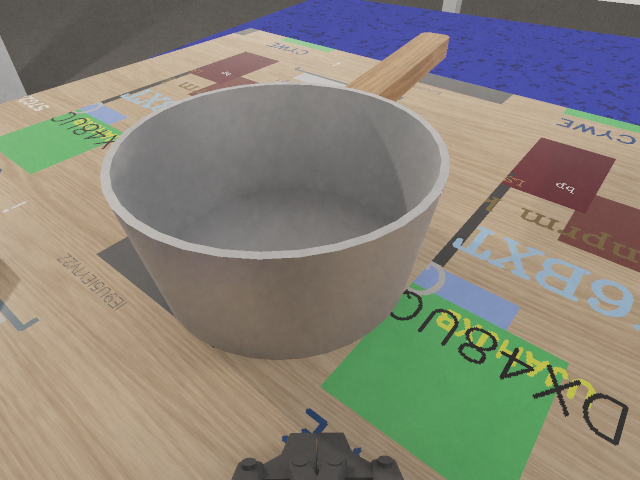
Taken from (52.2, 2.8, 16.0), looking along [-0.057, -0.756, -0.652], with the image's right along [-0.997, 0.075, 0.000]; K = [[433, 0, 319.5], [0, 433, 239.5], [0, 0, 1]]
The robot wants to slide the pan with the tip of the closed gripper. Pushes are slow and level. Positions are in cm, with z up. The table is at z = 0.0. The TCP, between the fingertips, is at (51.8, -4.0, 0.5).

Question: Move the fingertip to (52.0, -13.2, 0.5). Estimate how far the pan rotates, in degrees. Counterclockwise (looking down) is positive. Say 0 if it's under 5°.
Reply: 0

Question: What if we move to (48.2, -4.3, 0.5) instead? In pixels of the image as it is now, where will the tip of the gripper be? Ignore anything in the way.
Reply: (413, 432)

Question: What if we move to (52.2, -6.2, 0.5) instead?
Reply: (300, 391)
